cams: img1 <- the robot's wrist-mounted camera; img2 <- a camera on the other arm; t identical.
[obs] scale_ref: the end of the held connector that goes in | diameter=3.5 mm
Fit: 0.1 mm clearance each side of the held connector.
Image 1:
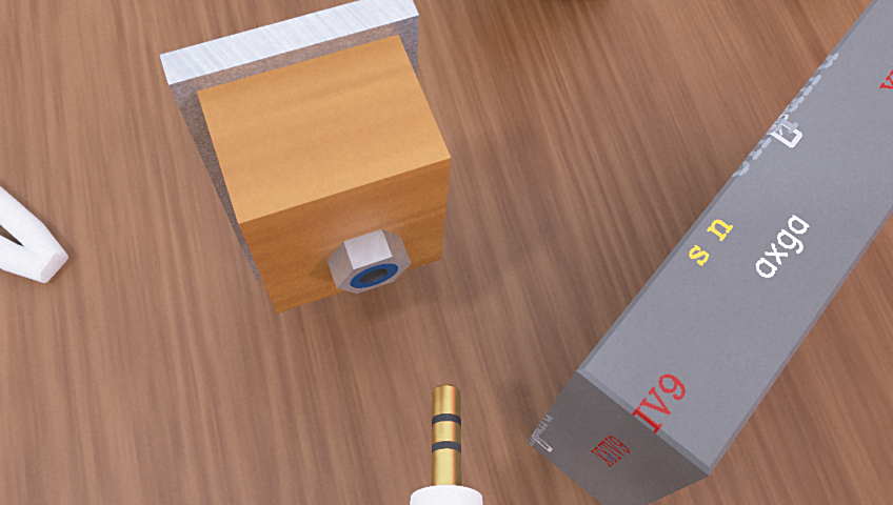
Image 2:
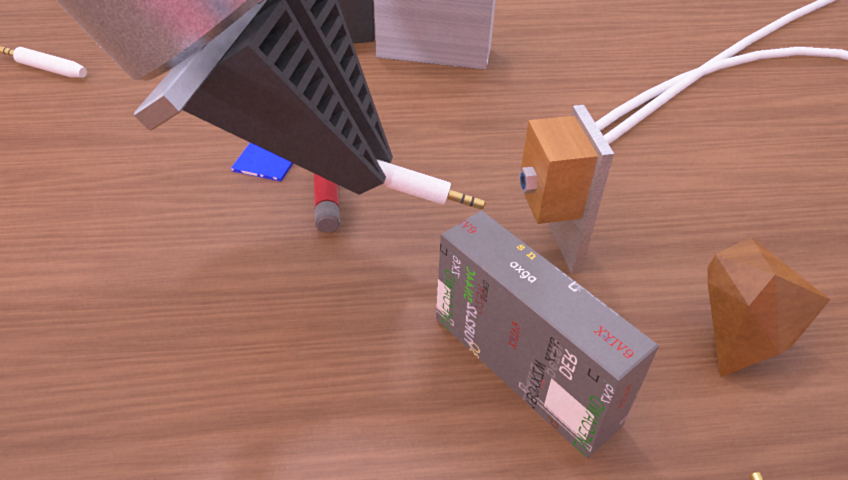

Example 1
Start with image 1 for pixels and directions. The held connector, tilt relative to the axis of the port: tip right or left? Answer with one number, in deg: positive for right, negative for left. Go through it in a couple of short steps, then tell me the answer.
Tip at (446, 388)
10 mm back along its center line: (446, 465)
If it were straight, that would be at (475, 465)
The difference has a component of 27.5 px left
At about 8.45 px/mm, that's 27.5 / 8.45 = 3.3 mm
Its rear end leans asin(3.3 / 10) = 19° that way, so its tip points right
Answer: 19

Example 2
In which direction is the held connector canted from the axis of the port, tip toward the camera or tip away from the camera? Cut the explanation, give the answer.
away

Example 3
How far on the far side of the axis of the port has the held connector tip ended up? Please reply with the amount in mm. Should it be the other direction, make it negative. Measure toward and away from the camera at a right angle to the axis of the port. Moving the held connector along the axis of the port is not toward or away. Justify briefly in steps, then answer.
Image 1: tip at (446, 388), port at (374, 275)
Image 2: tip at (484, 205), port at (523, 181)
Let g be the gap along the axis, d the offset away from image 1's camera, and s the offset to the right in image 1
s ≈ 3.4 mm
In image 1 it looks 16.2 mm out along the axis: 0.94 g + 0.35 d - 0.01 s = 16.2
In image 2 it looks 7.2 mm across the axis (down is positive): 0.81 d + 0.58 s = 7.2
Solving: g = 14.9 mm, d = 6.5 mm
Answer: 6.5

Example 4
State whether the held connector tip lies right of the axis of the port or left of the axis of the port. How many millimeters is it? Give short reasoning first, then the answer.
Tip at (446, 388), port at (374, 275)
Gap along the axis ≈ 15.0 mm
Pushed straight in, it lands at (405, 282)
Its miss has a component of 27.3 px right
Scale that way ≈ 7.93 px/mm
Offset = 27.3 / 7.93 = 3.4 mm
Answer: 3.4 mm right
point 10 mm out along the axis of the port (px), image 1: (401, 349)
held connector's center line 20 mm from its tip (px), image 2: (431, 188)
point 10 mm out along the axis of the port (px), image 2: (496, 184)
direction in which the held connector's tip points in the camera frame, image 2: [0.95, 0.30, 0.06]
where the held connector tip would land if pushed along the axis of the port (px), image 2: (524, 200)

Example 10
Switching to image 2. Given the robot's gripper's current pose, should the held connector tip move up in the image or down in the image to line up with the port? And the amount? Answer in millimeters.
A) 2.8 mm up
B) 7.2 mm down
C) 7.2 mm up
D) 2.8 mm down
C
